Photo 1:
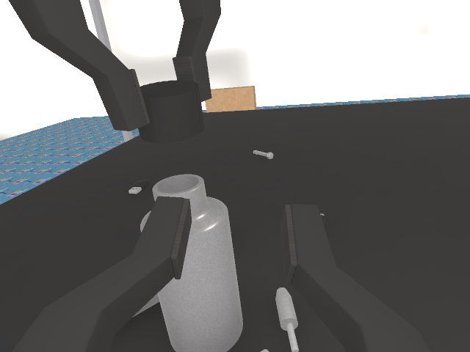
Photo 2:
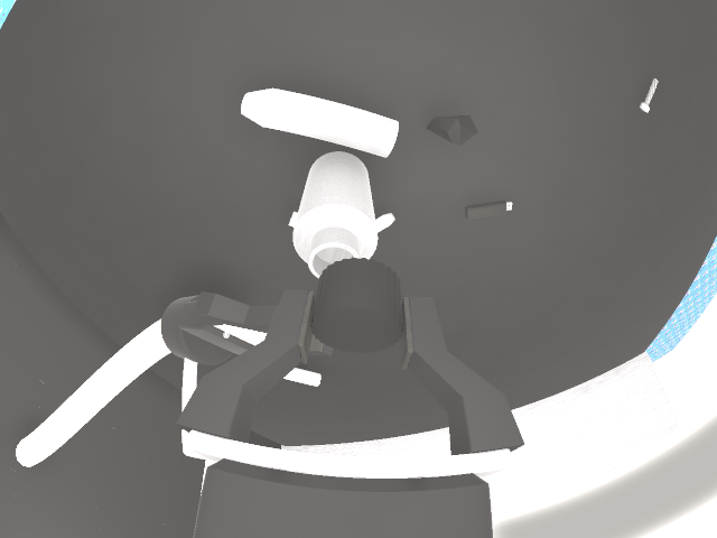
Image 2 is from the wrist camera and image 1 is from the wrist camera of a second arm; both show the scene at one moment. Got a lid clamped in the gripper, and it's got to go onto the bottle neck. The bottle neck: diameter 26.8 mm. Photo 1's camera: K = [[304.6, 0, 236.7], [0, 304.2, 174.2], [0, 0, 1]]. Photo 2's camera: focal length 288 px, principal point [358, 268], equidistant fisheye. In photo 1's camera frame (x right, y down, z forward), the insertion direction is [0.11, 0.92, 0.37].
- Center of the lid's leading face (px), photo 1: [172, 130]
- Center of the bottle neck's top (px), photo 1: [178, 183]
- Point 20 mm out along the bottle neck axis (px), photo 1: [170, 147]
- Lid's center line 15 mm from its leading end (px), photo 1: [167, 103]
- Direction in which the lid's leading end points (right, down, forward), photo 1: [0.07, 0.86, 0.50]
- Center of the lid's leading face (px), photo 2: [359, 286]
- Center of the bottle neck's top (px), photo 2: [334, 264]
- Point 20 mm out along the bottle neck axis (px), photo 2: [332, 293]
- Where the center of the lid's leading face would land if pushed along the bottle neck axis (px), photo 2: [357, 248]
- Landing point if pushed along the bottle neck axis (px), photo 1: [180, 173]
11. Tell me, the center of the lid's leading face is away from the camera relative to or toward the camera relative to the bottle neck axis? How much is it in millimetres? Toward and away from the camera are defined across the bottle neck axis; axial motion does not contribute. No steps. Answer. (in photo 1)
Away, 15.0 mm
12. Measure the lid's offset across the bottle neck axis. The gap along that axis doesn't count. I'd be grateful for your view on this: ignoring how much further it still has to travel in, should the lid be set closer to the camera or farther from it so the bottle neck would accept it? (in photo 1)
closer
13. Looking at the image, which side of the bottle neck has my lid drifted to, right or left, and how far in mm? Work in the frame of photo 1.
Right, 2.5 mm
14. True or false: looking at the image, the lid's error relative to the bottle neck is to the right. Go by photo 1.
True
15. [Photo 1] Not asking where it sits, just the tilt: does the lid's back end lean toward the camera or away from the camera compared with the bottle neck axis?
Toward
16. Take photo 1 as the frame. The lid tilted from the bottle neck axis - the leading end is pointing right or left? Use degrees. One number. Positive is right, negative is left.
0
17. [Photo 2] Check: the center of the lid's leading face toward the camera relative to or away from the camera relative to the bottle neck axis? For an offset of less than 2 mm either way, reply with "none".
Toward
